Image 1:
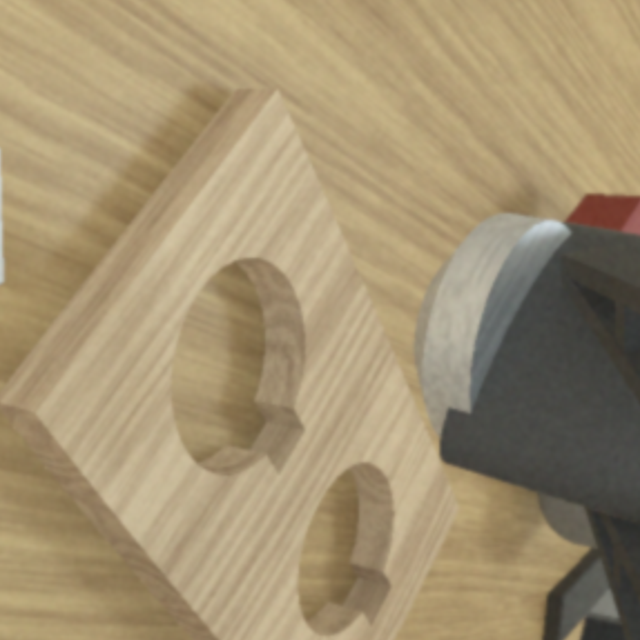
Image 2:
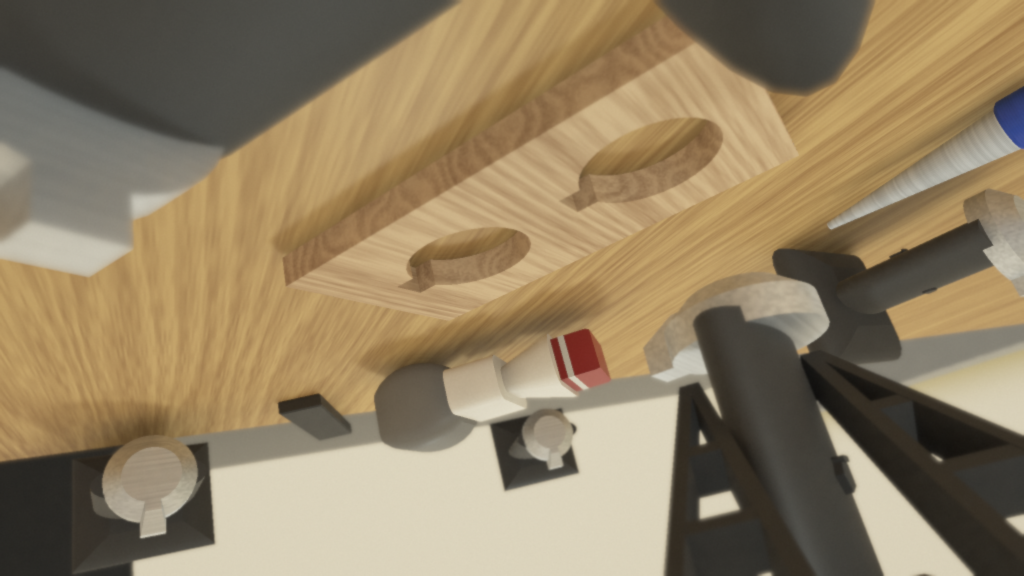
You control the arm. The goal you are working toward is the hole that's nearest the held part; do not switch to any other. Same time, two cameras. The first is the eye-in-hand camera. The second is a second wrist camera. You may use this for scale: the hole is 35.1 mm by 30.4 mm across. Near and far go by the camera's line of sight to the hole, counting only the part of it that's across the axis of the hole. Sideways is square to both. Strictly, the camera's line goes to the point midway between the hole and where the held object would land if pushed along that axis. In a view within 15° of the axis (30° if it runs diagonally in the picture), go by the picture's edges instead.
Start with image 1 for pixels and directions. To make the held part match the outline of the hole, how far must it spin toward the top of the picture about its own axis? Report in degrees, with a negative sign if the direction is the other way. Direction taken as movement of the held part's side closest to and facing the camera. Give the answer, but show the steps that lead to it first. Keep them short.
Across its leading end, its midline runs from (420, 381) to (487, 269)
Matched to the hole, that would run from (418, 378) to (488, 272)
So it's rolled about 4° toward the bottom of the picture
Answer: 4
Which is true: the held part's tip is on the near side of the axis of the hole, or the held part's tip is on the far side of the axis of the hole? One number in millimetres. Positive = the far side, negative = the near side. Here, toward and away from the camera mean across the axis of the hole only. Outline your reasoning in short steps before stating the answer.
Image 1: leading end at (455, 324), hole at (243, 367)
Image 2: leading end at (730, 294), hole at (649, 164)
Let g be the gap along the axis, d the offset away from image 1's camera, and s the offset downward in image 1
s ≈ -9.7 mm
In image 1 it looks 25.0 mm out along the axis: 0.81 g + 0.58 d + 0.02 s = 25.0
In image 2 it looks 5.9 mm across the axis (right is positive): -0.64 d - 0.77 s = 5.9
Solving: g = 29.3 mm, d = 2.5 mm
Answer: 2.5
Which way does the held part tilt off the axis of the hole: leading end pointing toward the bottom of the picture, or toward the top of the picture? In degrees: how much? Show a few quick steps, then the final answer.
Leading end at (455, 324)
20 mm back along its center line: (600, 357)
If it were straight, that would be at (607, 341)
The difference has a component of 17.3 px toward the bottom of the picture
At about 8.64 px/mm, that's 17.3 / 8.64 = 2.0 mm
Its back end leans asin(2.0 / 20) = 6° that way, so its leading end points toward the top of the picture
Answer: 6° up
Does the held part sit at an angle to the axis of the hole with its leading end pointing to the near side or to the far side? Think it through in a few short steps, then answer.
If it were straight, the held part would be seen about 65° from end-on
It's seen about 61° from end-on
Its back end leans 65 - 61 = 4° to the near side, so its leading end points to the far side
Answer: far side
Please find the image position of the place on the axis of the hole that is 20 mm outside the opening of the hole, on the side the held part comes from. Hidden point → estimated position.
(369, 389)
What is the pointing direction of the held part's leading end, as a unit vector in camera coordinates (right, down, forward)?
[-0.71, -0.14, 0.69]
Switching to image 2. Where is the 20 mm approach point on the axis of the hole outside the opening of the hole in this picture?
(681, 250)
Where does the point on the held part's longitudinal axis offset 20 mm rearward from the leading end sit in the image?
(764, 390)
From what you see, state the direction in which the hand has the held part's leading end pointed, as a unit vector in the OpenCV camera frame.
[-0.16, -0.88, 0.45]
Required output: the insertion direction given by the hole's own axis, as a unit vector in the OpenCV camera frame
[-0.23, -0.91, 0.35]
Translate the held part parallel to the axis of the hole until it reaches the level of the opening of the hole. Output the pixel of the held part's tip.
(682, 169)
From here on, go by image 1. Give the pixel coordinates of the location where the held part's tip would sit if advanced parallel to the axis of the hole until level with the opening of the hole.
(264, 299)
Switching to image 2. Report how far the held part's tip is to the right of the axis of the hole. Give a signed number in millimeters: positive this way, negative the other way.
5.7
